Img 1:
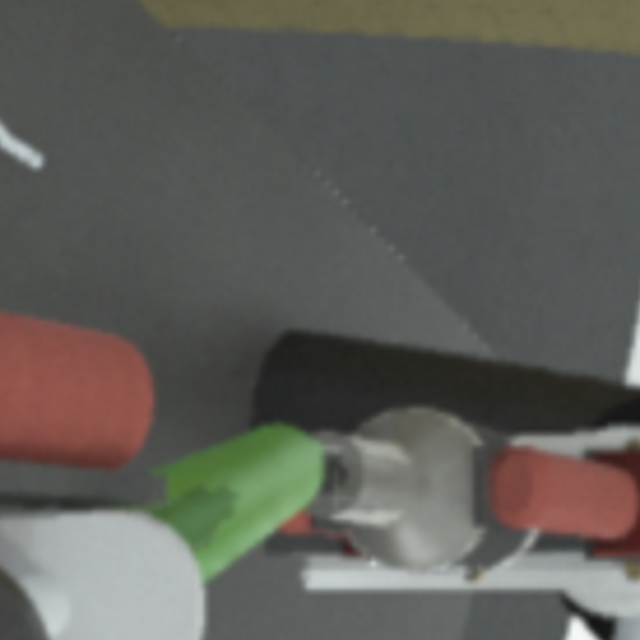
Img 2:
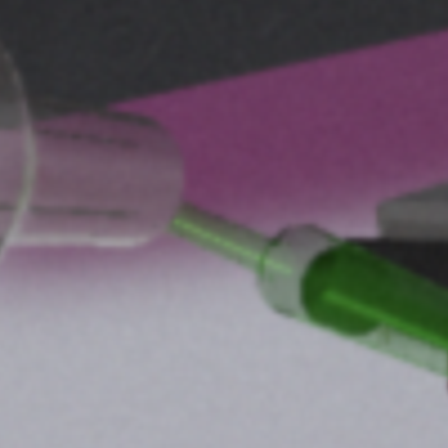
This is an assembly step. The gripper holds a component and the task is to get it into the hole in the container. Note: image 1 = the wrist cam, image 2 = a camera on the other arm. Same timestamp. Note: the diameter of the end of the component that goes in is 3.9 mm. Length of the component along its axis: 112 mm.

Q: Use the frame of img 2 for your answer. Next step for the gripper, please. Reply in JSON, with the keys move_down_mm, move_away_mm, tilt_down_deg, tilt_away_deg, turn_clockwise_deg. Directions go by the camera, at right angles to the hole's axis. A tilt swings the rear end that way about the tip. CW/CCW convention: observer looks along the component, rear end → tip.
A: {"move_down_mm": -2.6, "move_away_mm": -2.0, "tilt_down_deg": -13, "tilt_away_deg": 12, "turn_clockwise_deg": 0}
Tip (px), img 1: (310, 451)
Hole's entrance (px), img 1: (325, 474)
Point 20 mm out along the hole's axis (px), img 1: (258, 462)
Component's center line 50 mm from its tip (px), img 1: (218, 503)
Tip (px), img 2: (164, 211)
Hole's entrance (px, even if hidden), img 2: (127, 179)
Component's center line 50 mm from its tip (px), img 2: (427, 326)
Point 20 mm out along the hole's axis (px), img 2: (235, 190)
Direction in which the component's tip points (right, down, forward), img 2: [-0.67, -0.32, -0.67]
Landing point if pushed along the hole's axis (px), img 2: (105, 208)
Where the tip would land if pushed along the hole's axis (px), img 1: (342, 457)
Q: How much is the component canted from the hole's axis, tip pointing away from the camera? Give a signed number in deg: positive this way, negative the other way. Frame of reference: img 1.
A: 16
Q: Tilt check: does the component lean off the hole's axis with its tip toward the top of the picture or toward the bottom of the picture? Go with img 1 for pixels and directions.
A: Up
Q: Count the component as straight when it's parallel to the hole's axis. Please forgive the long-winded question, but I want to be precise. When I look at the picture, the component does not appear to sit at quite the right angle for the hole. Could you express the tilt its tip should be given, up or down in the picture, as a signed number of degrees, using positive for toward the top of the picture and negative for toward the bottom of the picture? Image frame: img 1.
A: -8°
